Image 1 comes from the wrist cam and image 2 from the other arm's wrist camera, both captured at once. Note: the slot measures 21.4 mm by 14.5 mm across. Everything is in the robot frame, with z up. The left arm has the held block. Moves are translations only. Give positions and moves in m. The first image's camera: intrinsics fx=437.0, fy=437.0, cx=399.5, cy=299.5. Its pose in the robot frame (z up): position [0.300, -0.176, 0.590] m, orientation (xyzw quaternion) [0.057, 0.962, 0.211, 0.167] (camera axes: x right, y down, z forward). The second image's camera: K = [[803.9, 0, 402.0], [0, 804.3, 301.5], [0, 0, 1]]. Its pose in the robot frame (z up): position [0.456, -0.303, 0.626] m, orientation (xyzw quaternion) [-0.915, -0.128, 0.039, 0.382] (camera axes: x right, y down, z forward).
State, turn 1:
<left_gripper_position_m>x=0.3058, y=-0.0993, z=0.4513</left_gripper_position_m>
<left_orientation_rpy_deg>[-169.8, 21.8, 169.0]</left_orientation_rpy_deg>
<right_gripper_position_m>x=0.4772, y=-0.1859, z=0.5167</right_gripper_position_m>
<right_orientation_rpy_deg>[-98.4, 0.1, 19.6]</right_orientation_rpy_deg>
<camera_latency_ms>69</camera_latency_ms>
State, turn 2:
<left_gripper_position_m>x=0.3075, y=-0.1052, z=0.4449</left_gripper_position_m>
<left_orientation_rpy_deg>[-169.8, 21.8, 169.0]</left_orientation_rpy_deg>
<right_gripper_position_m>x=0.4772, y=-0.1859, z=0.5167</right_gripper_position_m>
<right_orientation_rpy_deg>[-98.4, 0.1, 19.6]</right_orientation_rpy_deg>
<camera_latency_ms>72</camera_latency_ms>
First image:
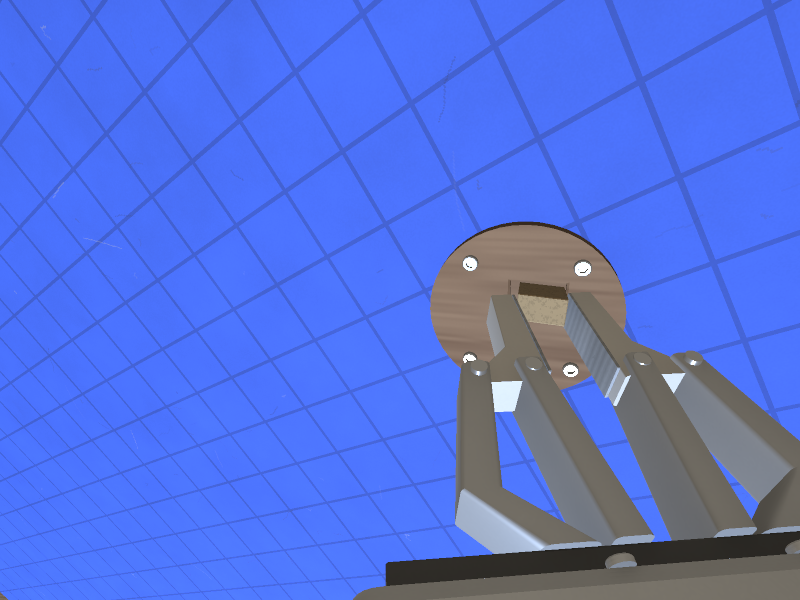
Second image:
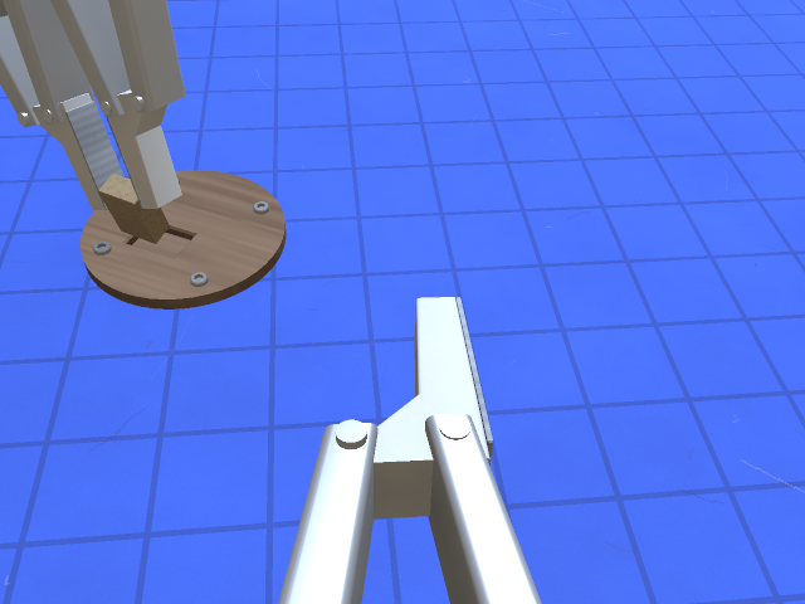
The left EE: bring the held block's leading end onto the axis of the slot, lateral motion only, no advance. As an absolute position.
x=0.3091, y=-0.1003, z=0.4449
